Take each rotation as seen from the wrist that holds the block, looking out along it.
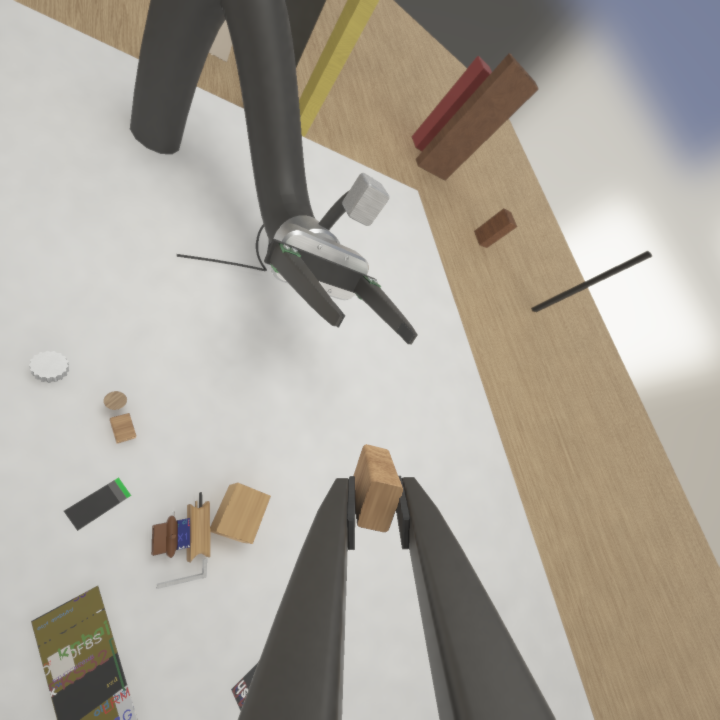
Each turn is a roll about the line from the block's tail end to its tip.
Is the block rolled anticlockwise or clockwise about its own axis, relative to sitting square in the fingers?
Clockwise
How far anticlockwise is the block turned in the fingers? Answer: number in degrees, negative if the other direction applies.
-18
